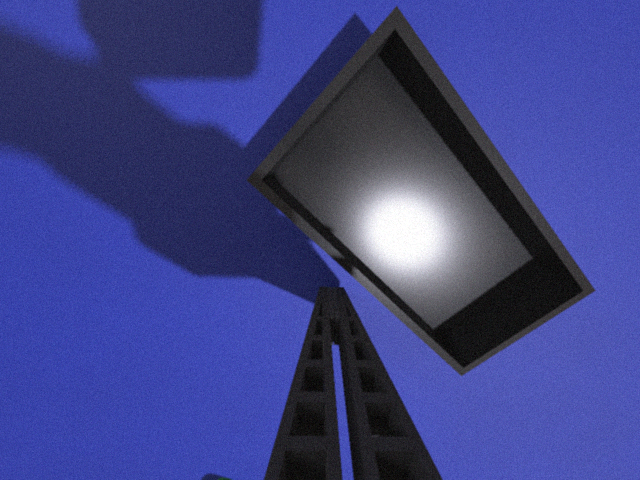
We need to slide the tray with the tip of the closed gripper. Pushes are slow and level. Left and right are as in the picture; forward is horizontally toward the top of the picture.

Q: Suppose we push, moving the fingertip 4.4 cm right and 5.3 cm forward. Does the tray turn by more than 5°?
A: Yes.

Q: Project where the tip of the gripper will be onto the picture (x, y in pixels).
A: (424, 203)
